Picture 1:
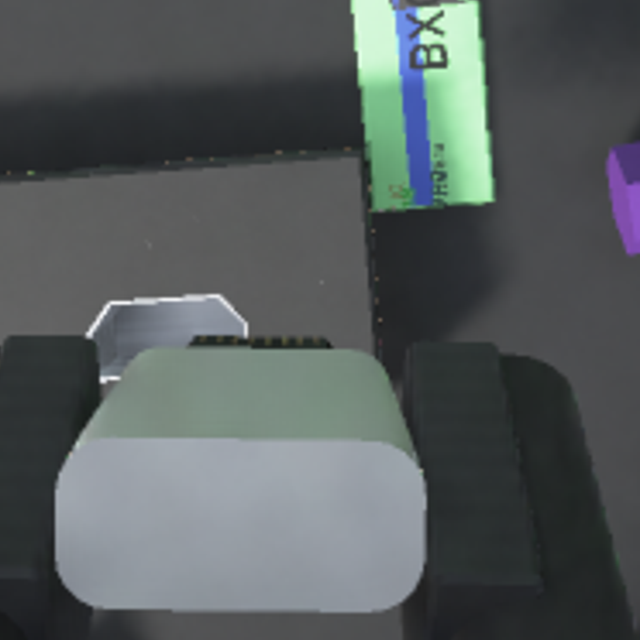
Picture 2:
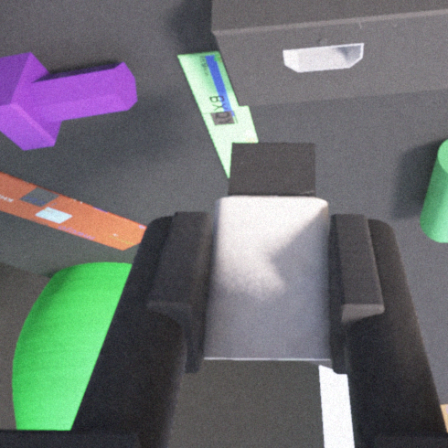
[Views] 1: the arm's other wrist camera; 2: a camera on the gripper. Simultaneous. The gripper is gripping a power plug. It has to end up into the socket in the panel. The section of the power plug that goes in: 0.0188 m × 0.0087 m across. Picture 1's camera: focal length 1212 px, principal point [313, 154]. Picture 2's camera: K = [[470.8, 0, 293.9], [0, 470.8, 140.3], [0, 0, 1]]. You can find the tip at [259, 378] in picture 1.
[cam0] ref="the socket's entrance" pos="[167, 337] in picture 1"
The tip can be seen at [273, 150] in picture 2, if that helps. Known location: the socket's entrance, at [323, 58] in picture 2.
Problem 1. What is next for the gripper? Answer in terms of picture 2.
Swing the power plug's back end 4 degrees to the right, pivoting on its tip. Twist it 5 degrees anticlockwise, as seen from its back end. Shift the power plug 1.38 cm to the right. Then slide it straight in.
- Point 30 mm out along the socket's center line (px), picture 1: [115, 393]
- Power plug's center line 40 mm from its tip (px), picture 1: [243, 503]
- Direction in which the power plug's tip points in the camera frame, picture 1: [-0.02, -0.03, 1.00]
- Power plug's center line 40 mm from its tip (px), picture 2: [267, 334]
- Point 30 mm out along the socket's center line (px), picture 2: [334, 166]
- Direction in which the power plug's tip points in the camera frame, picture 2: [0.01, -0.90, 0.44]
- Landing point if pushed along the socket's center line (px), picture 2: [269, 62]
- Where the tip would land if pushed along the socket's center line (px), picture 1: [279, 333]
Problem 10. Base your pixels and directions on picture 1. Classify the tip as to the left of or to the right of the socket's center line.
Right
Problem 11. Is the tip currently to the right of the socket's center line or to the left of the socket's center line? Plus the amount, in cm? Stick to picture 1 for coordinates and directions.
Right, 1.38 cm
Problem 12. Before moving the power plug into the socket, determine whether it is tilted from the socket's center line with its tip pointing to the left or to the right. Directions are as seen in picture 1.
Left
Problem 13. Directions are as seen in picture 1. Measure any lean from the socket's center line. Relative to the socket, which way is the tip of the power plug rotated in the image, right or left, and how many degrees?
Left, 4 degrees
